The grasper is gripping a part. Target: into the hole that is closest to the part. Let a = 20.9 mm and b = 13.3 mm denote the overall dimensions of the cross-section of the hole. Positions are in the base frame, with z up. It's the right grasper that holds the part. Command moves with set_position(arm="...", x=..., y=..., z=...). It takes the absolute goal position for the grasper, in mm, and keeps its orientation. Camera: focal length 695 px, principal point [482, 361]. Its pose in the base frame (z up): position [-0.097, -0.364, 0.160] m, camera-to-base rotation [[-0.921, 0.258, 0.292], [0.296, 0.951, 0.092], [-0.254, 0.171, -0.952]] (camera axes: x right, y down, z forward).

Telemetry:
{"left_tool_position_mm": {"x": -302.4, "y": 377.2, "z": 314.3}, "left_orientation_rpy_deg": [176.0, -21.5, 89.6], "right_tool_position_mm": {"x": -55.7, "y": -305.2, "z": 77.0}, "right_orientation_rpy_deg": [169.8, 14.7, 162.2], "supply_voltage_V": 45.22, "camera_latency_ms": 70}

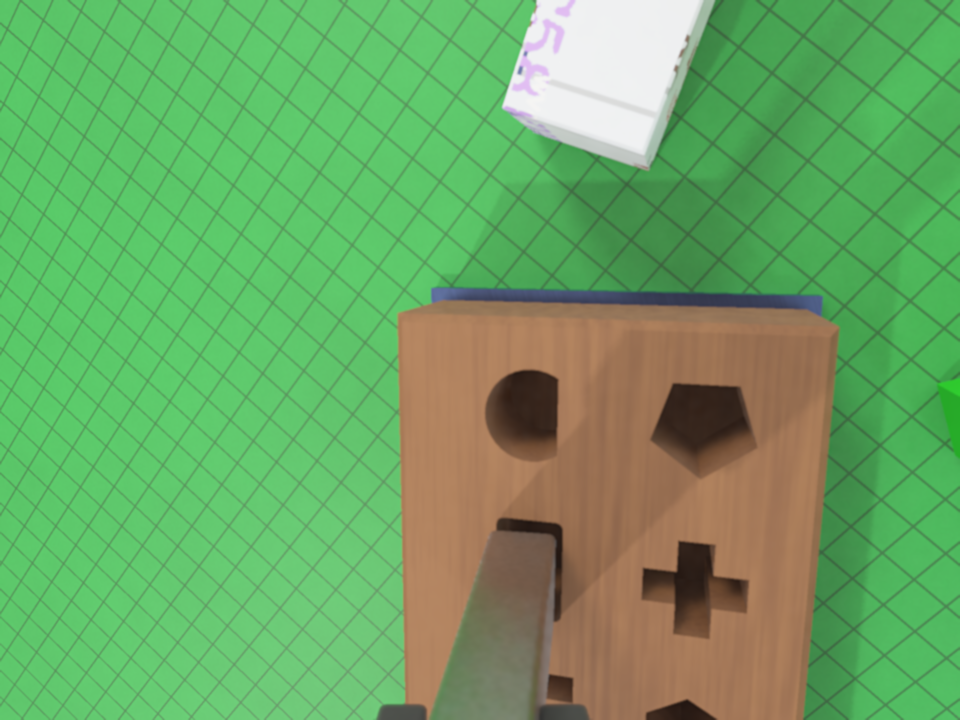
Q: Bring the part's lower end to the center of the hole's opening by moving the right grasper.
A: set_position(arm="right", x=-57.0, y=-306.0, z=74.7)
